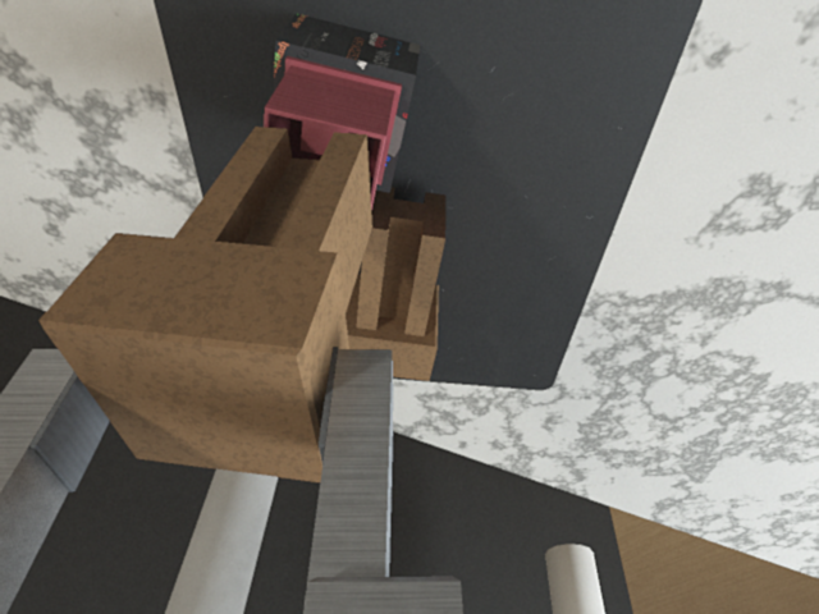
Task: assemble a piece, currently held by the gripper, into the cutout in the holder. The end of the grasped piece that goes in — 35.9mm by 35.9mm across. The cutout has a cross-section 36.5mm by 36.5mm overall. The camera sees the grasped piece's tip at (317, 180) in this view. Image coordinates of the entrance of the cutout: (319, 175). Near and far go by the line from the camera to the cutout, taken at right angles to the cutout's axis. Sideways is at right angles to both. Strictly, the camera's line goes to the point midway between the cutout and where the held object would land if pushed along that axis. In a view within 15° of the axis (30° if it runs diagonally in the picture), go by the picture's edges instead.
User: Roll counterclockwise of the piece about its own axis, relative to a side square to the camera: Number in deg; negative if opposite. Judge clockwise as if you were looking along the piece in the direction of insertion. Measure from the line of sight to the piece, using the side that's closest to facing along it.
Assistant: 28

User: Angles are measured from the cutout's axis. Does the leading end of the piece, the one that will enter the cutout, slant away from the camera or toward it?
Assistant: toward

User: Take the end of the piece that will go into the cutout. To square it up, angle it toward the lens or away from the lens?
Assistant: Away from the lens

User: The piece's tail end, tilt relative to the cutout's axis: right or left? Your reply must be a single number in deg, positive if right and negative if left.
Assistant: -4

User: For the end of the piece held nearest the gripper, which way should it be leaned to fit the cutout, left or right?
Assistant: right

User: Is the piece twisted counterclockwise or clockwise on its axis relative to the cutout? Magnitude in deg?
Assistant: 12° counterclockwise

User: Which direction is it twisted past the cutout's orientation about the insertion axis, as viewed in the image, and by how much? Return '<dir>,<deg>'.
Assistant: counterclockwise,12
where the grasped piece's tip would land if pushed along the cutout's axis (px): (319, 175)
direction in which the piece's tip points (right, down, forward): [0.13, -0.69, 0.71]
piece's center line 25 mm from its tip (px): (296, 224)
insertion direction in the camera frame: [0.05, -0.68, 0.73]
